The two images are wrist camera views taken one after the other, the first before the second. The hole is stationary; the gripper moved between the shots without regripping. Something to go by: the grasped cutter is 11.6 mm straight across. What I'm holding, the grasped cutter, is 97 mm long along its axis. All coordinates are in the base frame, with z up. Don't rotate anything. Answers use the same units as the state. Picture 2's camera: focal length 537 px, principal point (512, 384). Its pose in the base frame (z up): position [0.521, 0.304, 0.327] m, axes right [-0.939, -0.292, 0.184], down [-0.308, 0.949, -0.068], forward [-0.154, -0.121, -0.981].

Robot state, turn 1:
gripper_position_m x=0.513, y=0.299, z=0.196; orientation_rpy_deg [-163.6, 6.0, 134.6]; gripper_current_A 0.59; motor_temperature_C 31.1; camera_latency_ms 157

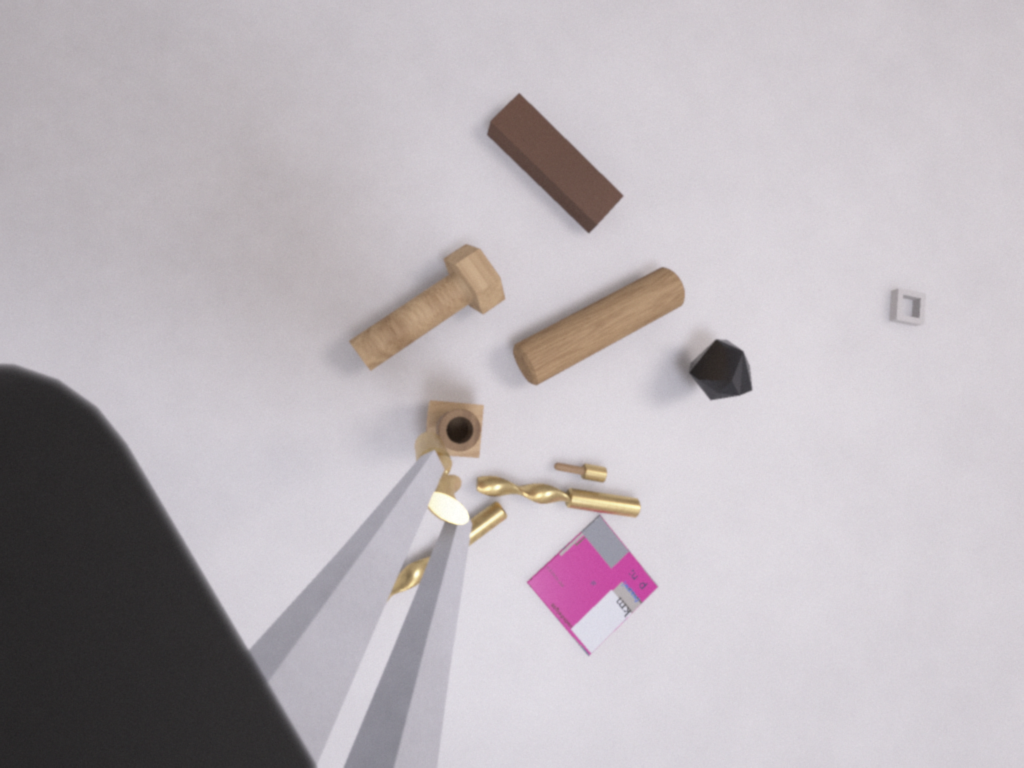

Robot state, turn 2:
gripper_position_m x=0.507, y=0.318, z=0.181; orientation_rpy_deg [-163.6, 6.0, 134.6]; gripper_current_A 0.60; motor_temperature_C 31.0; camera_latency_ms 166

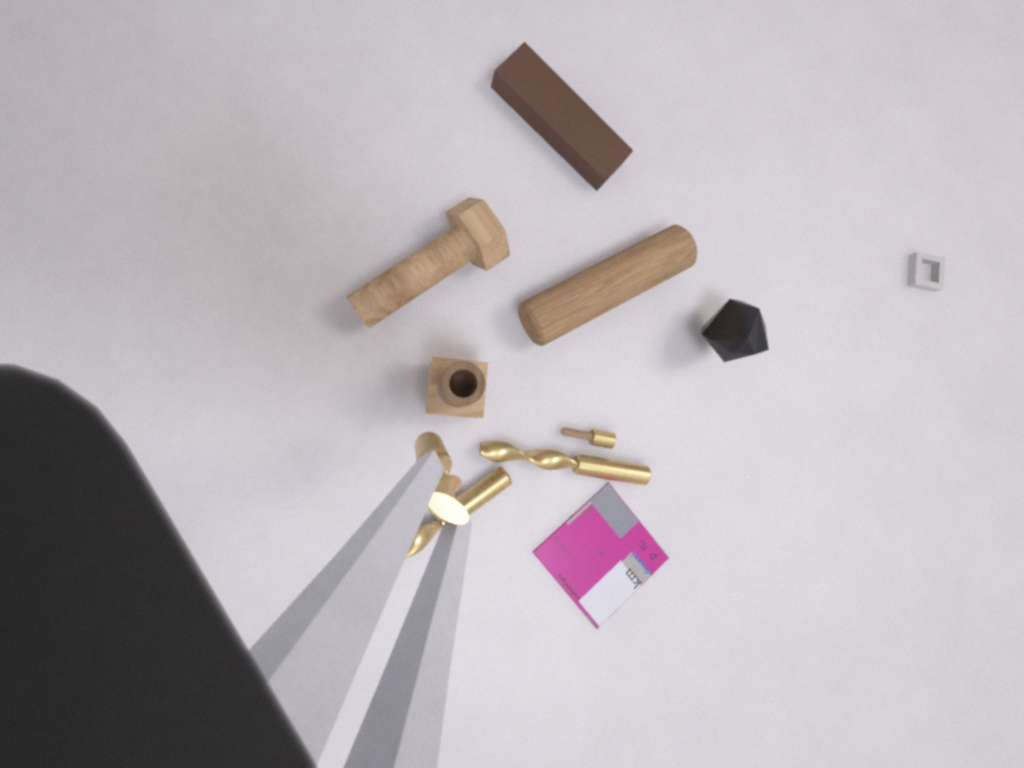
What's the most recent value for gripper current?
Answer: 0.60 A

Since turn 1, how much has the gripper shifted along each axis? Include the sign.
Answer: x=-0.006, y=0.019, z=-0.015

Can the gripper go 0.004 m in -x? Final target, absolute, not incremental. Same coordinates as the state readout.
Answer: x=0.503, y=0.318, z=0.181
